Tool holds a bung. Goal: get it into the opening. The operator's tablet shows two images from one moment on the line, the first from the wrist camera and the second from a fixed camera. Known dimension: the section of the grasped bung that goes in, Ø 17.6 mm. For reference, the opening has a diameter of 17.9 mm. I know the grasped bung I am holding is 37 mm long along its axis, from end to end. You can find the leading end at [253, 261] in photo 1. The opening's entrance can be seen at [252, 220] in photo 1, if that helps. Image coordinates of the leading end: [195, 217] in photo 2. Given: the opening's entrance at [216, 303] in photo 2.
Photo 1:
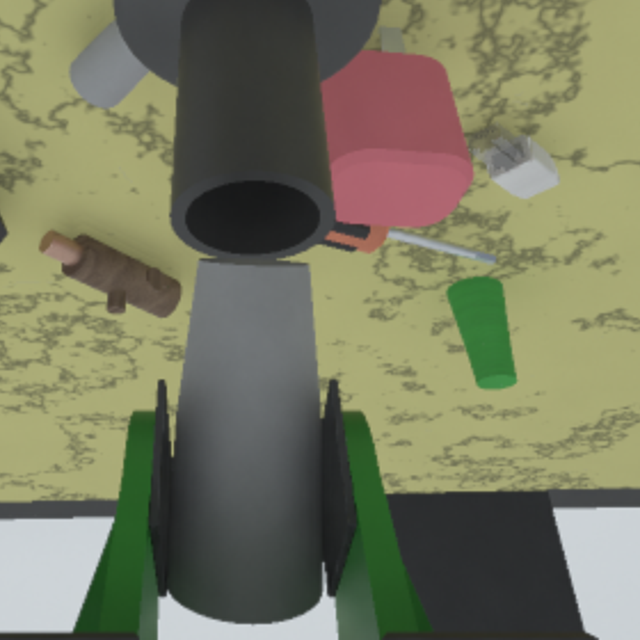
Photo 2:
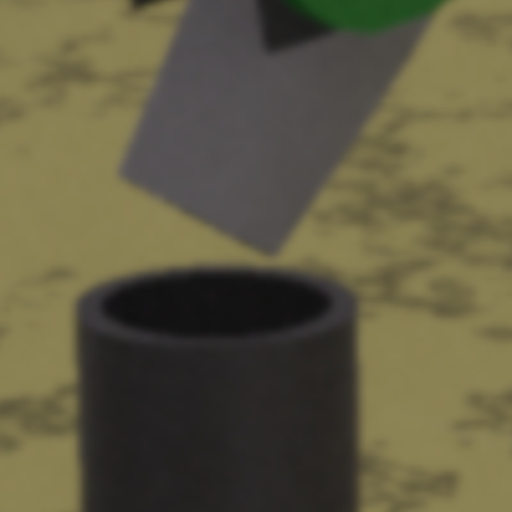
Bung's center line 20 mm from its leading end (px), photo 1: [248, 430]
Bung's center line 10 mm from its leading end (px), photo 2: [257, 101]
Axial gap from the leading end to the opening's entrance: 7 mm
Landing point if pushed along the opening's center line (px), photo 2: [197, 307]
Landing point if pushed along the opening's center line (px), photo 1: [252, 212]

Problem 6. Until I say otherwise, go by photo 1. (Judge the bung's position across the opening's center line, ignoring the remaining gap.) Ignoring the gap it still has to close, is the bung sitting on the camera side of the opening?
Yes

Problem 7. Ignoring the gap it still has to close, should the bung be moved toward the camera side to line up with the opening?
No

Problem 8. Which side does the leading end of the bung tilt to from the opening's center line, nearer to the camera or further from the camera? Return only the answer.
Nearer

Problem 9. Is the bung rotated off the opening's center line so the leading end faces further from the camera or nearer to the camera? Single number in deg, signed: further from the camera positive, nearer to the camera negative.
-33.2

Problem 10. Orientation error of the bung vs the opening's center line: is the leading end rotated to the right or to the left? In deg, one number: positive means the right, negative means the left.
3.5

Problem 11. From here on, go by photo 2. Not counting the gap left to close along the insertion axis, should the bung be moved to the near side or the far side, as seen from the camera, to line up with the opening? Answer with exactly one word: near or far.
far

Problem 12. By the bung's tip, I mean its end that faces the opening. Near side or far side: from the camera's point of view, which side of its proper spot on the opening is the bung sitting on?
Near side
